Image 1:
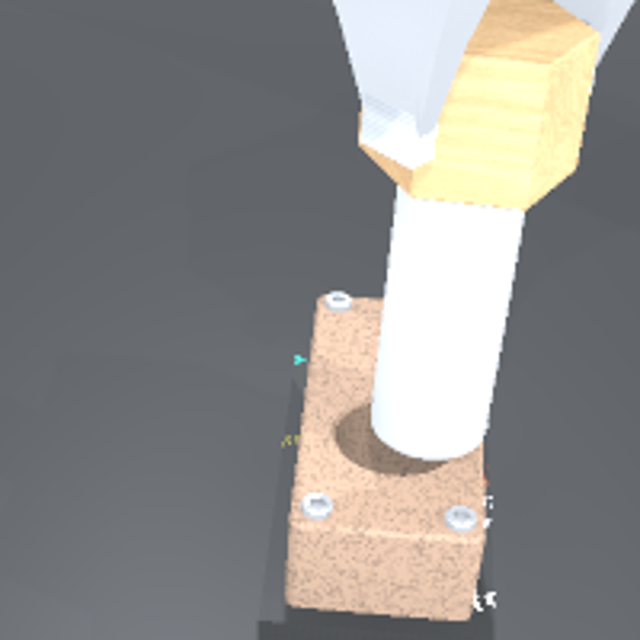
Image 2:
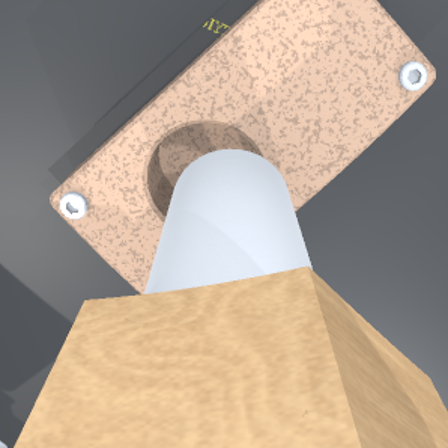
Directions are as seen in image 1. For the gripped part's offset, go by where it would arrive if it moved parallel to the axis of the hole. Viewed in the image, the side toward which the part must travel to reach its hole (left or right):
Left
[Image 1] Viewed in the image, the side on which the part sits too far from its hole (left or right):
Right
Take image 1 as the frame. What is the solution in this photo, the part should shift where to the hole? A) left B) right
A
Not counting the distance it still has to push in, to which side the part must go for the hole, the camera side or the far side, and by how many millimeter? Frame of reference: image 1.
To the camera side, 2 mm.
